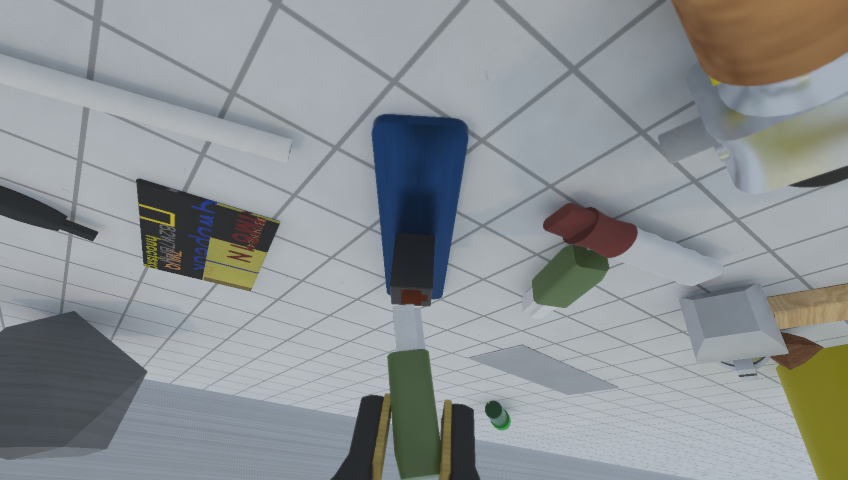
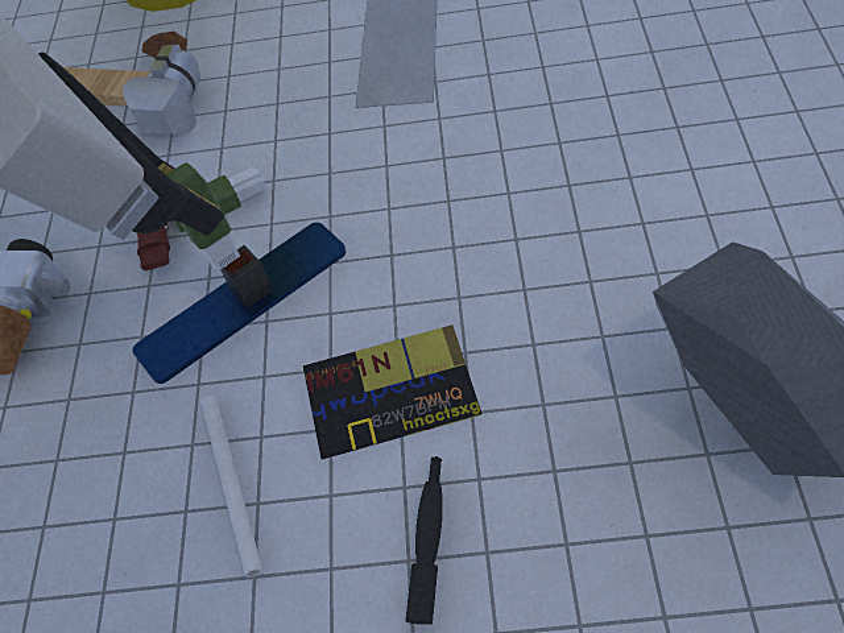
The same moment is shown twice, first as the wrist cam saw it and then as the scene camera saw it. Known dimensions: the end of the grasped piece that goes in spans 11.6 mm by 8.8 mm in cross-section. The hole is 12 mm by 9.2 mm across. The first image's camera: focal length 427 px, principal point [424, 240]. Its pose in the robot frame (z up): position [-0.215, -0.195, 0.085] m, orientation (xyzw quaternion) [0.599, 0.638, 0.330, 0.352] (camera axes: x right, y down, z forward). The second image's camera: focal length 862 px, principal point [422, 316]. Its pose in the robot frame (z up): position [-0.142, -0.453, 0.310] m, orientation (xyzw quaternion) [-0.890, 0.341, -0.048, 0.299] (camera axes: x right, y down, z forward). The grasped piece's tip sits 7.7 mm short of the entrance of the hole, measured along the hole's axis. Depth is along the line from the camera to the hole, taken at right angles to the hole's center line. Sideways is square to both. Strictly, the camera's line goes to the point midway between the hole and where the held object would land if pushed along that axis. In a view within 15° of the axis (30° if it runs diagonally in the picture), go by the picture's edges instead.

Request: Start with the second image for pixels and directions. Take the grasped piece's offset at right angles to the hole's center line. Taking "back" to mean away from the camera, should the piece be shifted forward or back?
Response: back
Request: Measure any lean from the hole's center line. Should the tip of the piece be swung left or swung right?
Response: It should be swung left.
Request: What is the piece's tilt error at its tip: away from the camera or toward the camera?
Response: The tip is off by 9.7° toward the camera.
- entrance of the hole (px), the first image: [411, 297]
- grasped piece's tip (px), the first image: [403, 312]
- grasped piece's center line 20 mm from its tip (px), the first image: [409, 374]
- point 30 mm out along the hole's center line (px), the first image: [404, 387]
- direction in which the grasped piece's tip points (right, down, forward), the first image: [-0.12, -0.84, 0.53]
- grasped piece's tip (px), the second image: [225, 260]
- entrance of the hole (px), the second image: [238, 262]
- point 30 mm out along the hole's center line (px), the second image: [217, 217]
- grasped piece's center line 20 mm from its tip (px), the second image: [206, 226]
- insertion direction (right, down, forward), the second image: [0.12, 0.56, 0.82]
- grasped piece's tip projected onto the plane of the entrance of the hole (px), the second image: [231, 271]
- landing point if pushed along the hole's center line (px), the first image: [405, 290]
